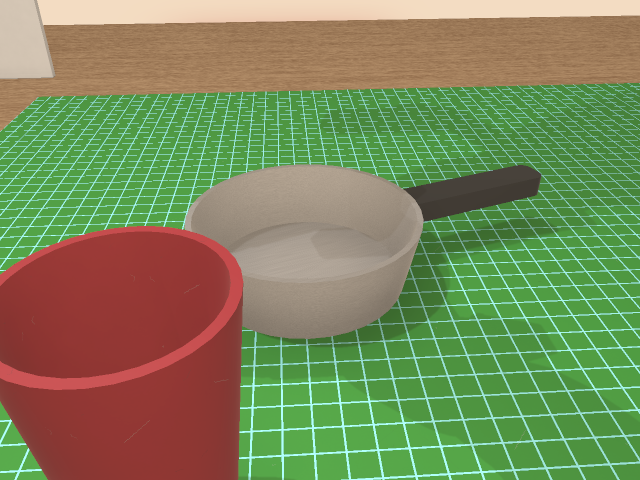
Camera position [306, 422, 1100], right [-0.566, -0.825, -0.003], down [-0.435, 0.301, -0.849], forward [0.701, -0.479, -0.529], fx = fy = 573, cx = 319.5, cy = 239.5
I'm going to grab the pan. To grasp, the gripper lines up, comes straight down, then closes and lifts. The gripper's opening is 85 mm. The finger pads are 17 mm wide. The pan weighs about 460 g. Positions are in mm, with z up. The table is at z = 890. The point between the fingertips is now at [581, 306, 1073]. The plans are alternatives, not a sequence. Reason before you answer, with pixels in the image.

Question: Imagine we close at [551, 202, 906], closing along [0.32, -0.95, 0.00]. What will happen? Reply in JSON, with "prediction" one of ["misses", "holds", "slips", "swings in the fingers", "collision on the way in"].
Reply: Open fingertips: [350, 255] and [417, 202]
Their height above the table: 16 mm
Way in: clear.
The fingers overlap it by 27 mm from their tips.
Width at the pads: 15 mm
Once gripped, the pads press on it about 15° from head-on.
Weight: about 460 g
Center of mass: [316, 250], 60 mm horizontally from the middle of where it's gripped
That's more twist than the pads can resist.
Answer: {"prediction": "swings in the fingers"}

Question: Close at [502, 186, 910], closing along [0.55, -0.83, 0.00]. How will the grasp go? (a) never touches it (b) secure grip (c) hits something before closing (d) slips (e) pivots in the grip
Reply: Open fingertips: [443, 285] and [469, 215]
Their height above the table: 20 mm
Way in: a finger hits the pan at [462, 183].
Answer: c
